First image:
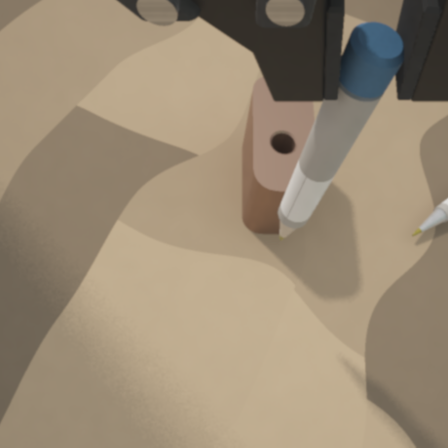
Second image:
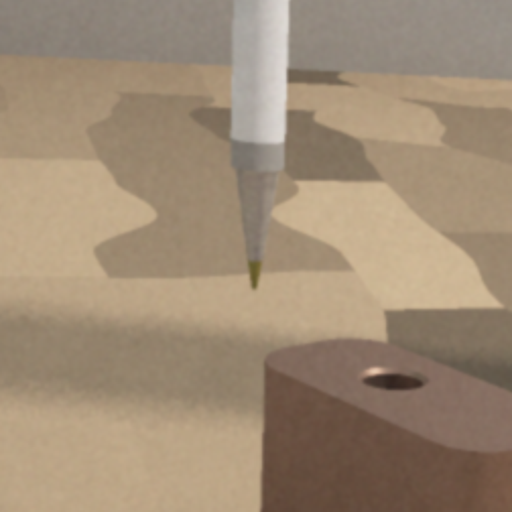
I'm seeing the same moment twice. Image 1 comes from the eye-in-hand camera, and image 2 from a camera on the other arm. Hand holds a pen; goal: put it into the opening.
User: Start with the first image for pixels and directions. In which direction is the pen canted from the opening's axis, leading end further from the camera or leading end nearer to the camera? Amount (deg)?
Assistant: further, 1°

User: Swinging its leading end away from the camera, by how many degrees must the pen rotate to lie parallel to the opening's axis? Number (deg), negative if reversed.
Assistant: -1

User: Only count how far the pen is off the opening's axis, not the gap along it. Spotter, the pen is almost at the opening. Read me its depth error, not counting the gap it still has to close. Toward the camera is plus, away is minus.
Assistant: +41.5 mm

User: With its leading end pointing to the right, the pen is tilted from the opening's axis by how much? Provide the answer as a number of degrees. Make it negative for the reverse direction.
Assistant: 0
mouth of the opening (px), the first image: (283, 142)
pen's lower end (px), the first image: (280, 239)
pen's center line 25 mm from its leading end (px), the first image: (295, 210)
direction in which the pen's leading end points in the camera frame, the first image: [-0.24, 0.39, 0.89]
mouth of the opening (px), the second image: (393, 378)
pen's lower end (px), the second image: (254, 289)
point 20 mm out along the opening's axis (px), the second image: (400, 259)
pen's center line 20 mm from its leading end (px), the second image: (256, 180)
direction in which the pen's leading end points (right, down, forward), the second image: [-0.09, 0.94, 0.32]
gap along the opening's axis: 4.0 mm
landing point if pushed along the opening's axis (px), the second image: (253, 310)
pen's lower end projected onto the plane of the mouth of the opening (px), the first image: (278, 243)
